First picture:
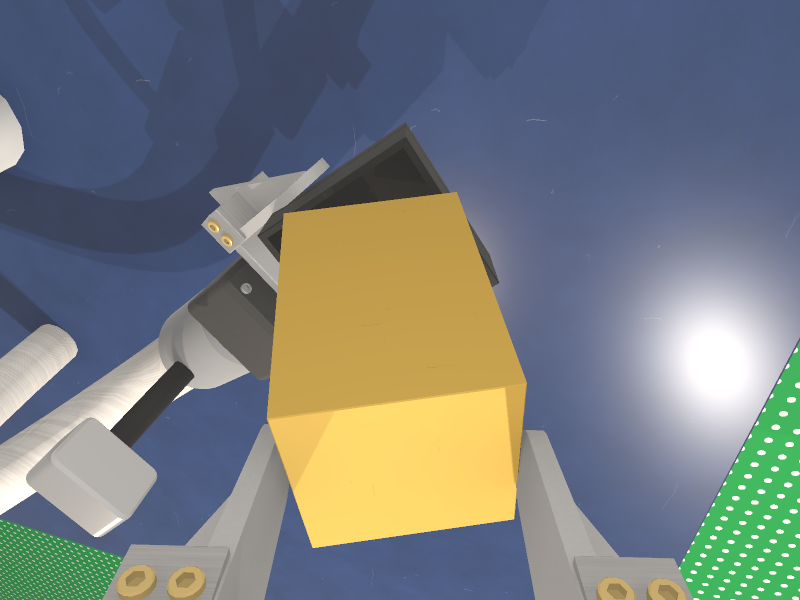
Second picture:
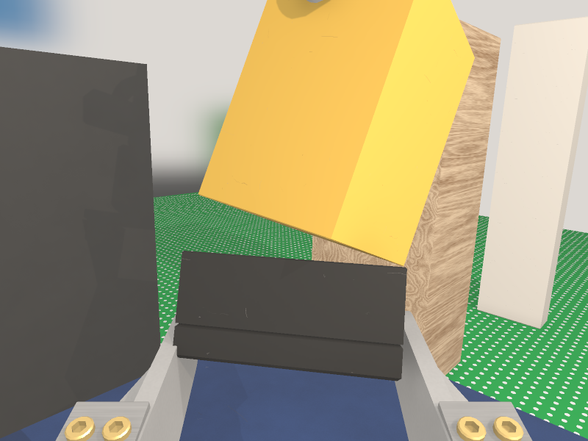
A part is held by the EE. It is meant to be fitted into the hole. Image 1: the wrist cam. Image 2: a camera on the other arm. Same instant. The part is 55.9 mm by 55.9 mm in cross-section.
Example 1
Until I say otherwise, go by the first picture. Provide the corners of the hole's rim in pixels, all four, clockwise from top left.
(267, 238), (403, 147), (490, 281), (360, 355)

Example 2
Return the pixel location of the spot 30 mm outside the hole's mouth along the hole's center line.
(376, 295)

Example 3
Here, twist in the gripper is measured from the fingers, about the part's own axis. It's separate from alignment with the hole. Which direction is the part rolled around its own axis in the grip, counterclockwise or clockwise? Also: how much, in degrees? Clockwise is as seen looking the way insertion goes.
Counterclockwise, 5.0 degrees

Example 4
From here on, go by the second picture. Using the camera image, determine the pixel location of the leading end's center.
(304, 231)

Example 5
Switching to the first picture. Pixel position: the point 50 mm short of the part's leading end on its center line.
(393, 375)

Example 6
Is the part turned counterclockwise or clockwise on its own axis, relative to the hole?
Clockwise

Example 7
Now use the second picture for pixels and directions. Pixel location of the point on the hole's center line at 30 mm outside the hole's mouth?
(308, 176)

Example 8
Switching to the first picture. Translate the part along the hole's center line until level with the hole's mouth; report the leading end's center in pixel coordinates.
(380, 260)

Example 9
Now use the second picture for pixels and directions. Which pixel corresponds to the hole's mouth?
(302, 259)

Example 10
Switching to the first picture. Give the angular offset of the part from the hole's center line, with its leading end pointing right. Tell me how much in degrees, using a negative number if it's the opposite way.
-8.3

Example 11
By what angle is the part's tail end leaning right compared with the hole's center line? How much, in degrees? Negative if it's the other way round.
+8.3

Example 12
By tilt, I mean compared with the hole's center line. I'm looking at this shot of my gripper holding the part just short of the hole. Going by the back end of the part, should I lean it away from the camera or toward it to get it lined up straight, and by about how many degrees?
Toward the camera, 13.0°

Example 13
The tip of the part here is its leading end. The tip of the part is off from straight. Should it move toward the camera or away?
away

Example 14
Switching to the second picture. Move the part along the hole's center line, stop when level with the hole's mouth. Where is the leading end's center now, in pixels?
(302, 259)

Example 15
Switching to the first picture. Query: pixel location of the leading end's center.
(379, 271)

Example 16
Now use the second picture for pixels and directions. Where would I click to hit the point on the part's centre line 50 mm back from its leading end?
(350, 101)

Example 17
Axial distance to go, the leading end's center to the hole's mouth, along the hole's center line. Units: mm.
10.0 mm

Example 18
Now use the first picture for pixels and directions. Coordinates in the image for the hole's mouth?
(380, 260)

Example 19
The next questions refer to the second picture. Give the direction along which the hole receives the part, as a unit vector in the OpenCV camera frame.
[-0.07, 0.99, -0.09]

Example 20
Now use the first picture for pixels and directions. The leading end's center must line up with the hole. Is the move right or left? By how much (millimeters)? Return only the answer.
Left, 0.1 mm

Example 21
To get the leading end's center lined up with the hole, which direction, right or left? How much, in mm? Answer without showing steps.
Left, 0.1 mm

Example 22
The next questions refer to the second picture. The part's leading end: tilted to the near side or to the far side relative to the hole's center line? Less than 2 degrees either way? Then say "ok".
Far side

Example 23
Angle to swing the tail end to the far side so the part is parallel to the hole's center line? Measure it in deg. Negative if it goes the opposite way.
+3.4
